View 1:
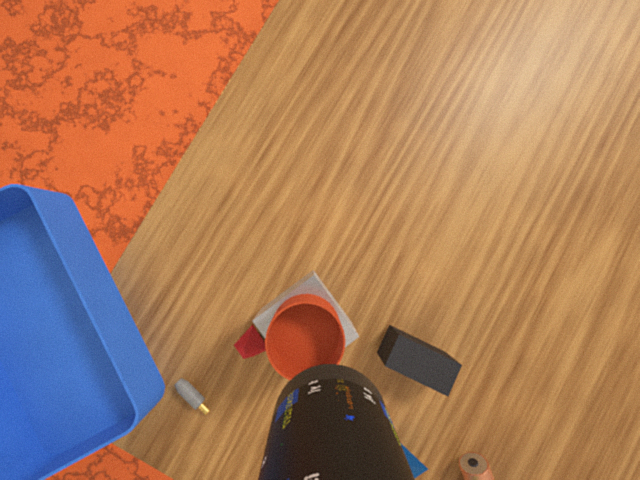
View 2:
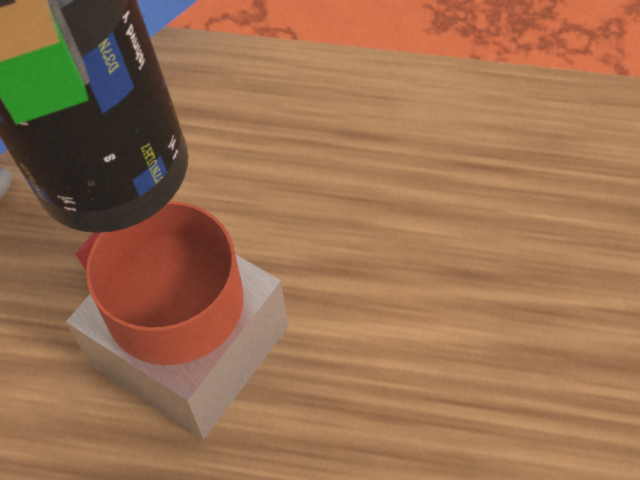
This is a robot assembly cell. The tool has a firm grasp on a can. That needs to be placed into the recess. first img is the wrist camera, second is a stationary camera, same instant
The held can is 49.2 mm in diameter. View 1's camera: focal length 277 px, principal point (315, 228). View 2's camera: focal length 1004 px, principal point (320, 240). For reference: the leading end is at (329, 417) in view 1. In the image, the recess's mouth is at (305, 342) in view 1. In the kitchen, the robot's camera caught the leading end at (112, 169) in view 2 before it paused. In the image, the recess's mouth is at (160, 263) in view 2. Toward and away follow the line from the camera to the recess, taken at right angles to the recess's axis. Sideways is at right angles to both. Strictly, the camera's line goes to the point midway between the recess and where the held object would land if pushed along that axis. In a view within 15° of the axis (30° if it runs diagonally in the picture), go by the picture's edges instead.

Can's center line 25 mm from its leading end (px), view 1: (333, 467)
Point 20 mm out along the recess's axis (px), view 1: (305, 353)
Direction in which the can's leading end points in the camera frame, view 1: [0.00, 0.00, 1.00]
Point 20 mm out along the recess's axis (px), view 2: (151, 236)
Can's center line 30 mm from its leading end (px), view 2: (85, 110)
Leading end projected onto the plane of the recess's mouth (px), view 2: (158, 291)
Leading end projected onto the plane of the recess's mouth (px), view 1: (321, 347)
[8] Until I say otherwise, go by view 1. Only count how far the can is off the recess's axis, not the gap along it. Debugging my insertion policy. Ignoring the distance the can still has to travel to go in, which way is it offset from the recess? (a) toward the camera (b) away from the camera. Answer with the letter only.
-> b
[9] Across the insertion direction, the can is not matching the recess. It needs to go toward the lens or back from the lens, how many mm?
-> Toward the lens, 4 mm.
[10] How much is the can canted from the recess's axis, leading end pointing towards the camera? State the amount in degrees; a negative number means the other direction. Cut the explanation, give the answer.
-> +3
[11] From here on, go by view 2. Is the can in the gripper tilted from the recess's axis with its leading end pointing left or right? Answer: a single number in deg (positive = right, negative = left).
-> +3
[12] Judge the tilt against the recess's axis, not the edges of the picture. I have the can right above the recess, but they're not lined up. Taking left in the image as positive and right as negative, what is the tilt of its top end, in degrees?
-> 3°
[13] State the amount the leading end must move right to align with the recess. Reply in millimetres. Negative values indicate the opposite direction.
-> +4
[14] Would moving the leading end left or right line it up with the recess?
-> Right
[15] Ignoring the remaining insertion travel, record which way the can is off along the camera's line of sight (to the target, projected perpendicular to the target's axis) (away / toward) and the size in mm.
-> Toward, 12 mm
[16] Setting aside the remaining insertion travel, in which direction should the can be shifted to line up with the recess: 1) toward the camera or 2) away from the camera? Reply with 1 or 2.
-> 2
